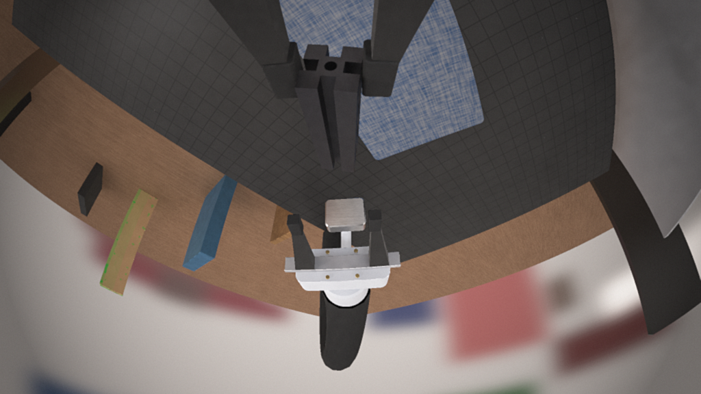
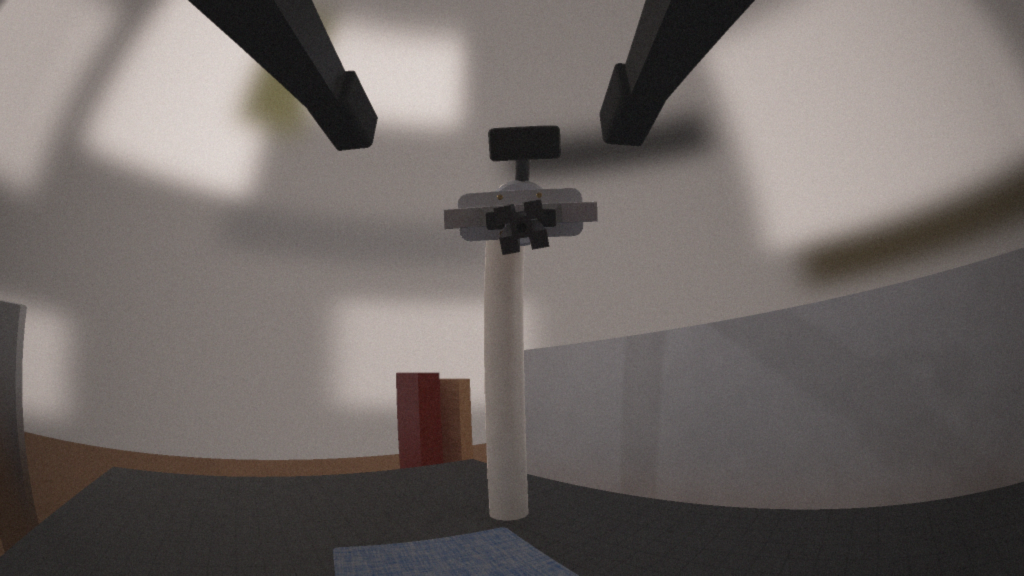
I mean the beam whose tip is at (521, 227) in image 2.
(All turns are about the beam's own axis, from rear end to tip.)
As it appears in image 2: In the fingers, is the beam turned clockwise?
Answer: No
